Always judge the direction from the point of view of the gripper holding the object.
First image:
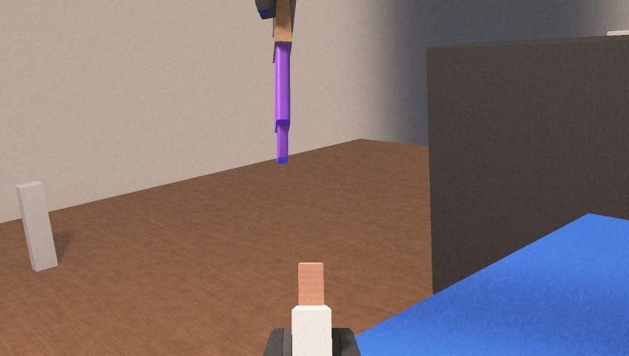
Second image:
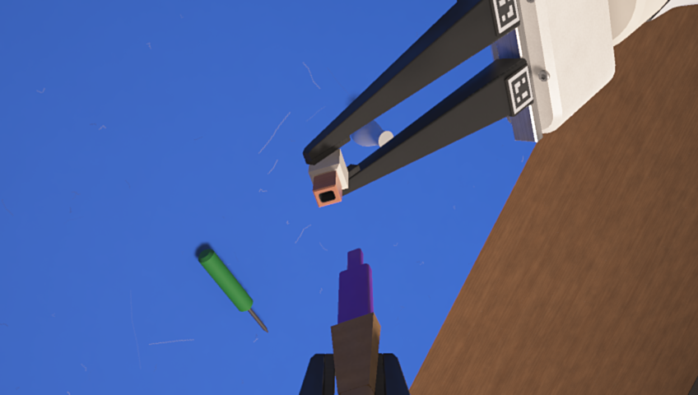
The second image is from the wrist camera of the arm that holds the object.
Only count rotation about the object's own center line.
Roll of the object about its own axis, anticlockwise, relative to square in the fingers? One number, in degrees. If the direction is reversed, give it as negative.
+22
